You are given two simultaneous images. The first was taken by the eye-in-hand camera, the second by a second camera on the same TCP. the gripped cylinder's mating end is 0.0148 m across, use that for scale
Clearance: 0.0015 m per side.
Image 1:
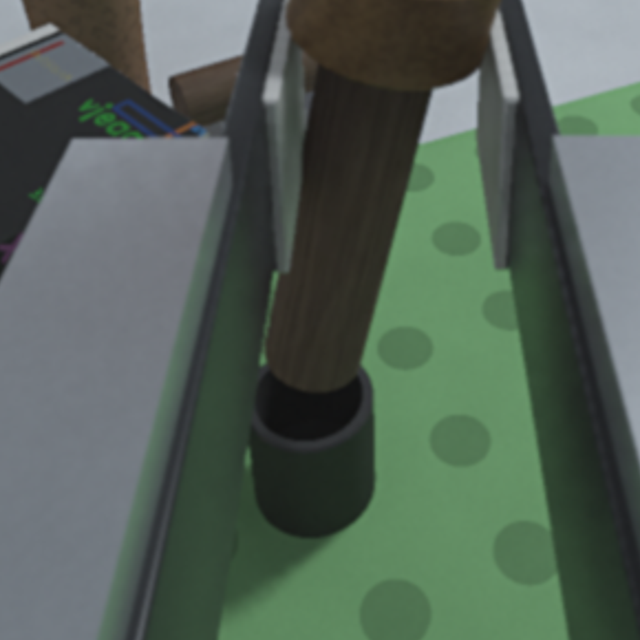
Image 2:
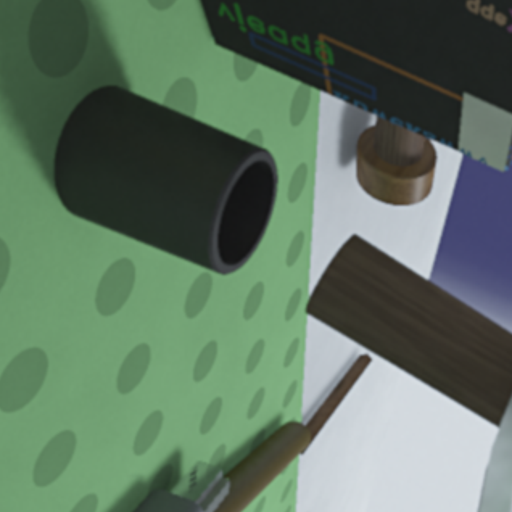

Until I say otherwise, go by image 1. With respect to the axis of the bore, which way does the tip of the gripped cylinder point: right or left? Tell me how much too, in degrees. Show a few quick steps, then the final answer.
Tip at (313, 352)
50 mm back along its center line: (376, 73)
If it were straight, that would be at (294, 73)
The difference has a component of 82.3 px right
At about 8.12 px/mm, that's 82.3 / 8.12 = 10.1 mm
Its tail end leans asin(10.1 / 50) = 12° that way, so its tip points left
Answer: left, 12°

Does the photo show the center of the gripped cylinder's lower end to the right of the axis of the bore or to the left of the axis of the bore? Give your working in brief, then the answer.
Tip at (313, 352), bore at (308, 395)
Gap along the axis ≈ 16.4 mm
Pushed straight in, it lands at (317, 422)
Its miss has a component of 7.0 px right
Scale that way ≈ 6.29 px/mm
Offset = 7.0 / 6.29 = 1.1 mm
Answer: right

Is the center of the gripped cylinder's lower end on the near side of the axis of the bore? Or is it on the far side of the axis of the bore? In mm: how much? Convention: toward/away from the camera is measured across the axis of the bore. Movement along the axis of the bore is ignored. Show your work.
Image 1: tip at (313, 352), bore at (308, 395)
Image 2: tip at (331, 273), bore at (247, 213)
Let g be the gap along the axis, d the offset away from image 1's camera, and s the offset to the right in image 1
s ≈ 1.1 mm
In image 1 it looks 6.0 mm out along the axis: 0.63 g + 0.78 d = 6.0
In image 2 it looks 13.8 mm out along the axis: 0.93 g + 0.32 d + 0.17 s = 13.8
Solving: g = 16.6 mm, d = -5.7 mm
Answer: near side, 5.7 mm
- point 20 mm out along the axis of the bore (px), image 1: (302, 308)
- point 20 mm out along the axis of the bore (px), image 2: (367, 263)
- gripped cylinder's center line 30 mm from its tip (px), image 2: (494, 374)
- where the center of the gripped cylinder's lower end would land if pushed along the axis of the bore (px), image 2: (228, 231)
